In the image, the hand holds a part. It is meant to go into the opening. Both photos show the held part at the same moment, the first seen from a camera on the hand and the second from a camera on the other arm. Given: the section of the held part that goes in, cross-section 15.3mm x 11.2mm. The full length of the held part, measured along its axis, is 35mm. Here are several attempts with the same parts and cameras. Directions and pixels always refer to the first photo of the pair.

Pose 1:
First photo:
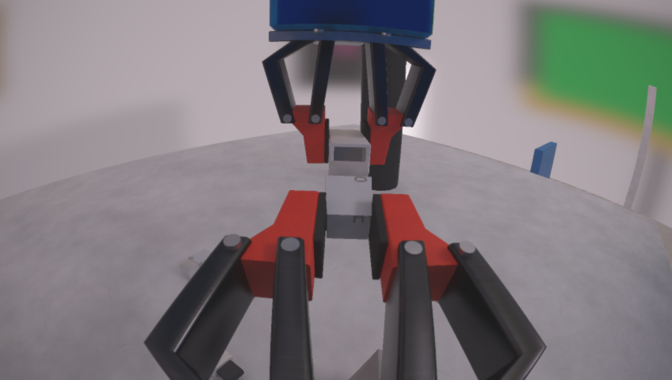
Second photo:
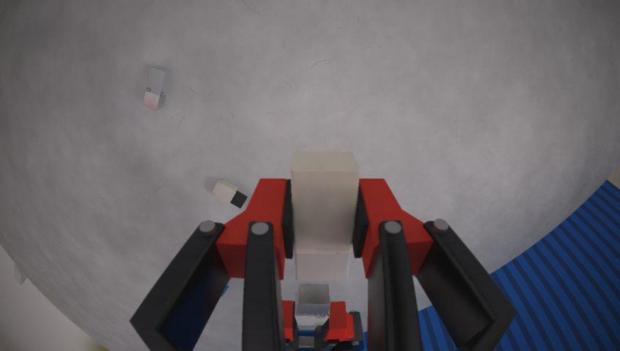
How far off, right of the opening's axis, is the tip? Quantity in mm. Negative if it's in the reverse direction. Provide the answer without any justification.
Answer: -2.8
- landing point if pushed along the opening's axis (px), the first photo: (344, 160)

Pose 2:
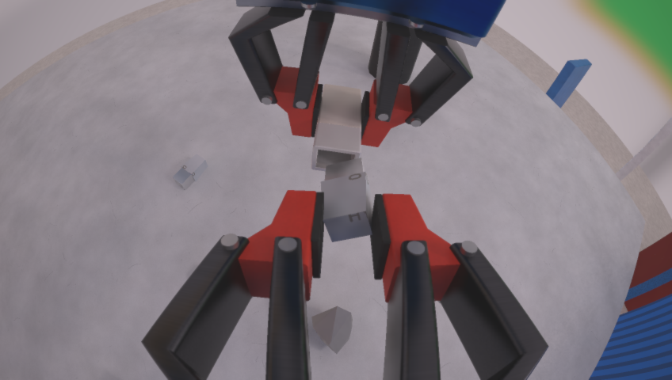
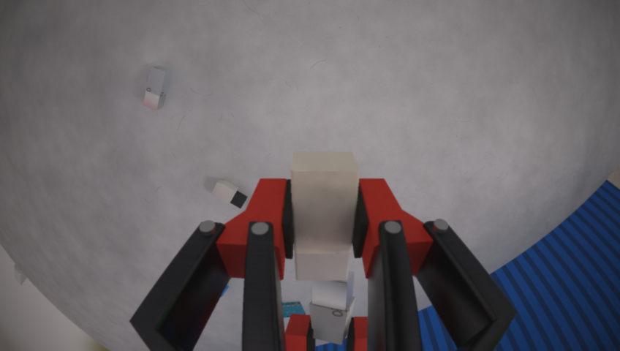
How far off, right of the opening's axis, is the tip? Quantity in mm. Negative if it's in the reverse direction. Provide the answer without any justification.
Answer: 5.6
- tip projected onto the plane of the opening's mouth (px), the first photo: (347, 163)

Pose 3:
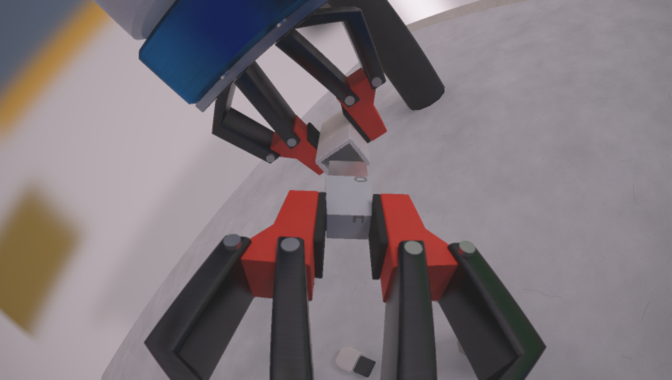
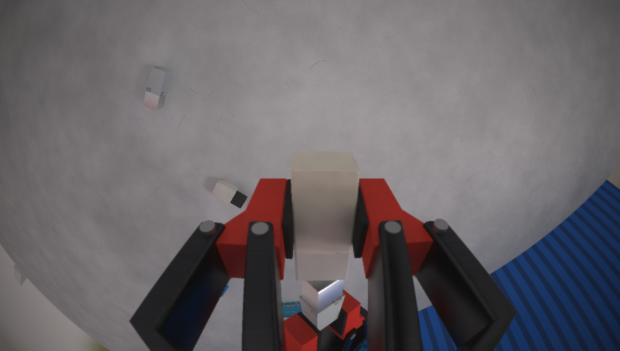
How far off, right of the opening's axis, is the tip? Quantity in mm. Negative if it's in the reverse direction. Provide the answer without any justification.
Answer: 1.7
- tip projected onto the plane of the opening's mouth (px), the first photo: (346, 162)

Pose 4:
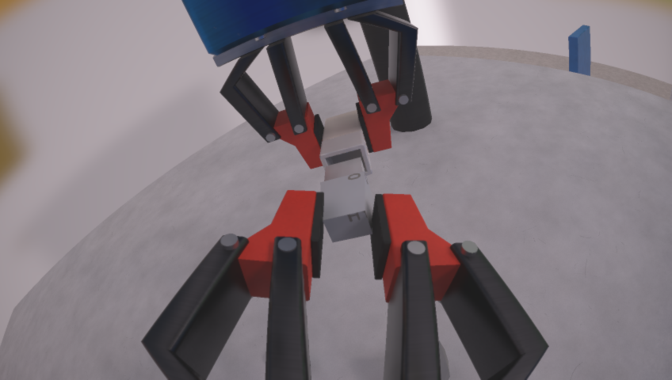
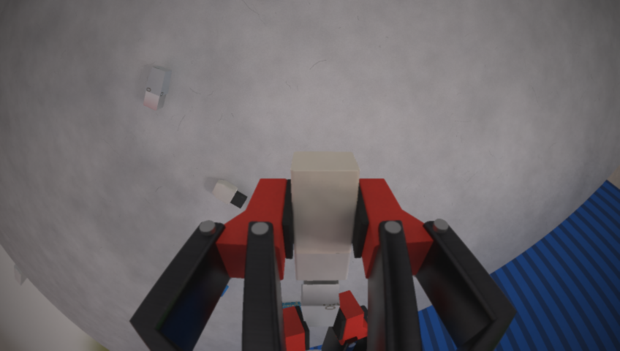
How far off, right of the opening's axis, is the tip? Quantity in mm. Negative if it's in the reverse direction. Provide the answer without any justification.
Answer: 0.1
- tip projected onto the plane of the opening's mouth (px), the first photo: (346, 165)
